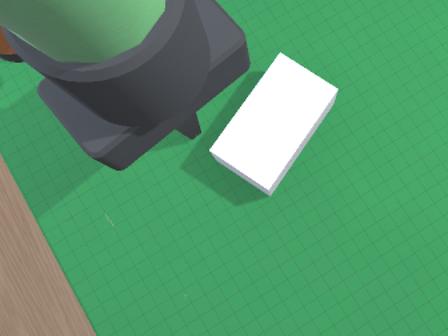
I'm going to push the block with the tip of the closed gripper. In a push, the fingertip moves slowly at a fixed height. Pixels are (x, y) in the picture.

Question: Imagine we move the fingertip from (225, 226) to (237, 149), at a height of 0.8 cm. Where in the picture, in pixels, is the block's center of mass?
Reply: (275, 125)

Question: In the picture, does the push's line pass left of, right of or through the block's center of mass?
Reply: Left of it

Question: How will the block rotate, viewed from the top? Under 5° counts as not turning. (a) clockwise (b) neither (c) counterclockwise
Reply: a
